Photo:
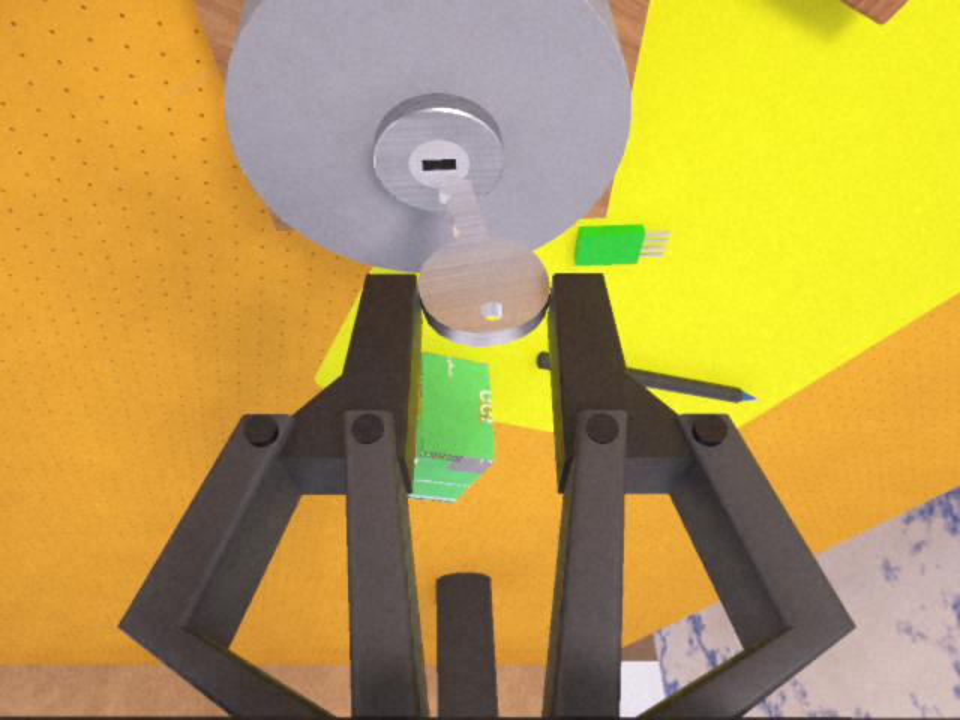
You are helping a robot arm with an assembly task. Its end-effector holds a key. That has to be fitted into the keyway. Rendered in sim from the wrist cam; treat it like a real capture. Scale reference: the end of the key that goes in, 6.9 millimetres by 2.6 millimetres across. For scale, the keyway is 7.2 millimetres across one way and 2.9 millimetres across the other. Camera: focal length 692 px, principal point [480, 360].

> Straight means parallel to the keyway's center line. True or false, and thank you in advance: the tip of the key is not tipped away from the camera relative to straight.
False
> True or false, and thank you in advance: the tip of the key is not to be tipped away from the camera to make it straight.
True
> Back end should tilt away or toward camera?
away
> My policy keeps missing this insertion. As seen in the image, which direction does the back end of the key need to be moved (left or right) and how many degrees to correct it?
Left, 9 degrees
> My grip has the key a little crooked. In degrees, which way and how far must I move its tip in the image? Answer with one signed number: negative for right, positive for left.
-9°
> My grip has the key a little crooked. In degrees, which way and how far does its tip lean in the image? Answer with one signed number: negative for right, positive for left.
9°
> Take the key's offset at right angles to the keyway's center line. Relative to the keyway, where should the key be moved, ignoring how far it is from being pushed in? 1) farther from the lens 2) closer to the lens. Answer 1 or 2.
1
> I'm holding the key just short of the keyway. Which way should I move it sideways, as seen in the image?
Left.
